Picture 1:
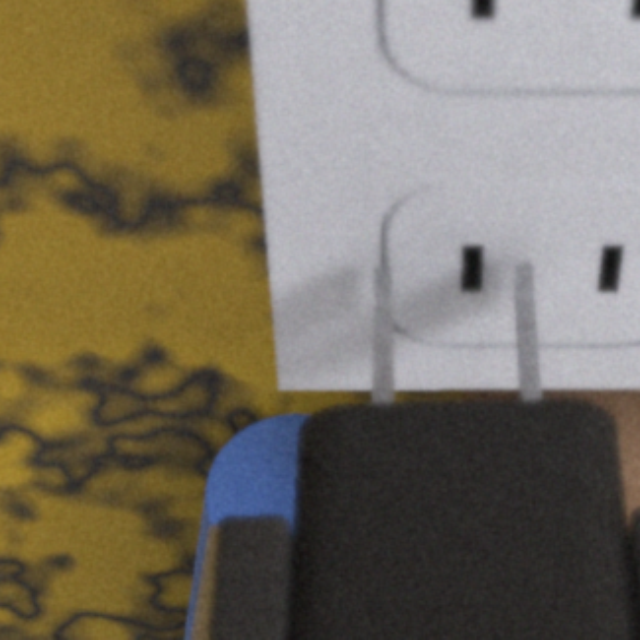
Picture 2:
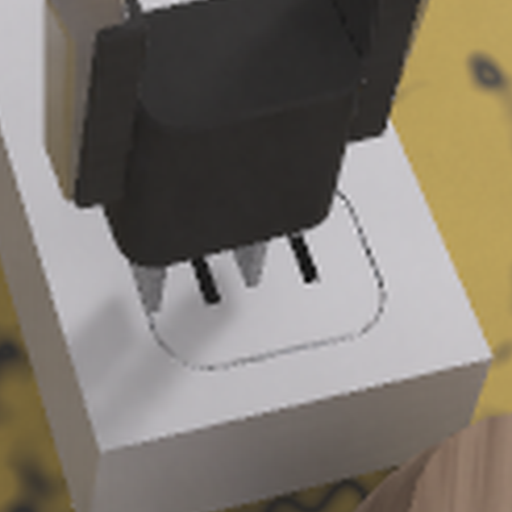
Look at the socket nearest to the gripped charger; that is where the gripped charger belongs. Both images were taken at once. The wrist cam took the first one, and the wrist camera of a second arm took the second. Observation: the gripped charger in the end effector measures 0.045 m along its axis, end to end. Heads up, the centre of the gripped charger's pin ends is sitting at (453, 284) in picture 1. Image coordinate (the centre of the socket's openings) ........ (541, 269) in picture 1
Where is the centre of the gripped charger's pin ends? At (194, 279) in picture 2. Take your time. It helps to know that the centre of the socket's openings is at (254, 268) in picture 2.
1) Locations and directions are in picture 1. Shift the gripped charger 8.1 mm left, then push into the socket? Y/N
No. That move goes the wrong way. Twist the gripped charger 2 degrees clockwise, as seen from its back end. Shift the gripped charger 8.1 mm right. Then guide it straight in.
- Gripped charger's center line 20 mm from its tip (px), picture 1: (458, 471)
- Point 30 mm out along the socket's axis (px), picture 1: (562, 559)
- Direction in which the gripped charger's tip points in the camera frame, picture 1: [-0.01, -0.69, 0.72]
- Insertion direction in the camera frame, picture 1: [-0.01, -0.69, 0.72]
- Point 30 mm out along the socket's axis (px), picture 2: (287, 123)
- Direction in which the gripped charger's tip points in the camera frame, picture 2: [-0.11, 0.73, 0.67]
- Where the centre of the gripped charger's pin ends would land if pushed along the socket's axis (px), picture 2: (193, 285)
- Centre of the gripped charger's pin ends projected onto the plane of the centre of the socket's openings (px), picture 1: (453, 272)
